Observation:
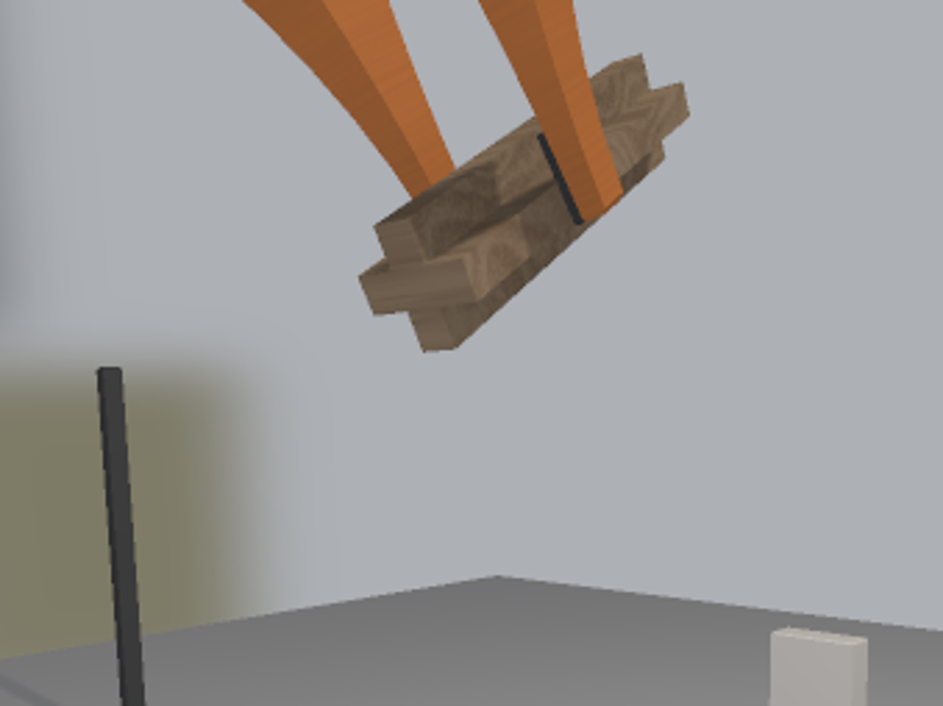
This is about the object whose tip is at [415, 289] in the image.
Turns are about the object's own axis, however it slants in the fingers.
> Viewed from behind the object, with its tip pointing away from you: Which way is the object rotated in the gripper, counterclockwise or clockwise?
Counterclockwise
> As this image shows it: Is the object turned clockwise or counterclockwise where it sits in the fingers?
Clockwise
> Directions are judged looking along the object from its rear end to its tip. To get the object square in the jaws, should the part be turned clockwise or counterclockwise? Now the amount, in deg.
Clockwise, 9°
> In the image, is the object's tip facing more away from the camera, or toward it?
Toward
